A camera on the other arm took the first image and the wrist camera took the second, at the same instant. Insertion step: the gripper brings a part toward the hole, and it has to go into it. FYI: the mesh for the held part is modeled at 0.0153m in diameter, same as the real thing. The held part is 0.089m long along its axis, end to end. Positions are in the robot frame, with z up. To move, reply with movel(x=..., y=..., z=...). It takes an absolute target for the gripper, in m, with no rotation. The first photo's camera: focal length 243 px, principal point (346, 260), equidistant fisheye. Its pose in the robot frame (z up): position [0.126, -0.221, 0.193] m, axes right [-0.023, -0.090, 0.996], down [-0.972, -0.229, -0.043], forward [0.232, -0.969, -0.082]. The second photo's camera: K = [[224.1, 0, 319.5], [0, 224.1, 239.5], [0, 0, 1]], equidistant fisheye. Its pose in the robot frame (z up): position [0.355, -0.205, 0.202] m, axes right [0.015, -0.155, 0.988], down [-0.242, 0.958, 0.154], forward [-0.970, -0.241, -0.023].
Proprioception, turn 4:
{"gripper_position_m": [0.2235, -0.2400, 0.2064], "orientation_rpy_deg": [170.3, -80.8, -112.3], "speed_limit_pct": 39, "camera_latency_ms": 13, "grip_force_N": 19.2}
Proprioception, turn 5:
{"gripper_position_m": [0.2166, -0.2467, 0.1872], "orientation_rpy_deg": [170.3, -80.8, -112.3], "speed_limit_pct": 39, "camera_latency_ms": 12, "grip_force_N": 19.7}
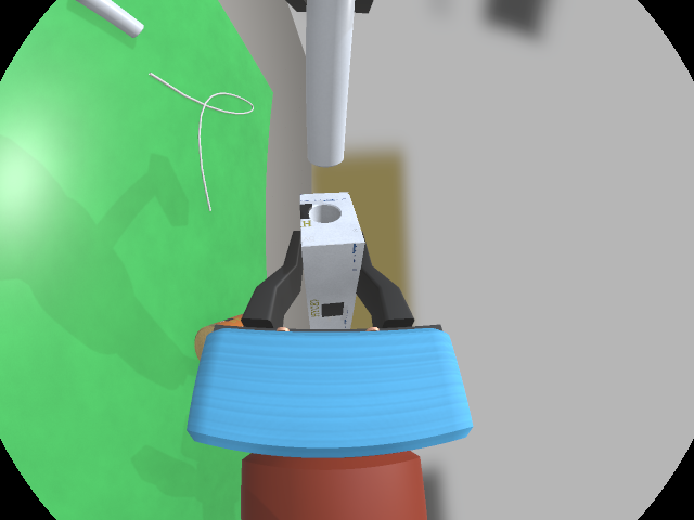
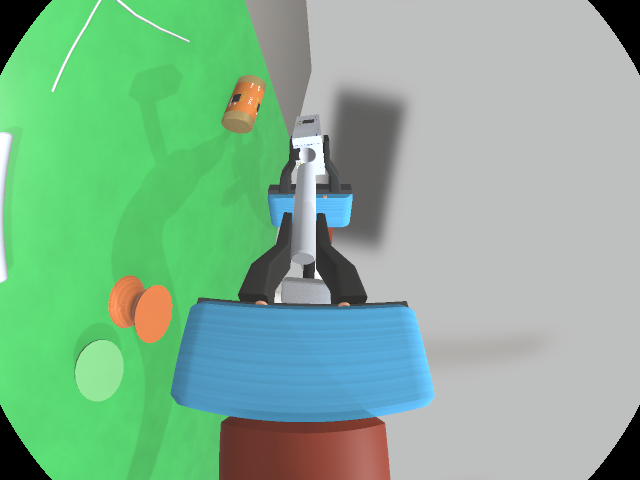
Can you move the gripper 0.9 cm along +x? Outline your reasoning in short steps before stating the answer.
Now at [0.2166, -0.2467, 0.1872]
Move by [0.0090, 0.0000, 0.0000]
x: 0.2166 + 0.0090 = 0.2256
y: -0.2467 + 0.0000 = -0.2467
z: 0.1872 + 0.0000 = 0.1872
So: movel(x=0.2256, y=-0.2467, z=0.1872)

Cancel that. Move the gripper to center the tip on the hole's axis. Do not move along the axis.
movel(x=0.2166, y=-0.2467, z=0.1872)
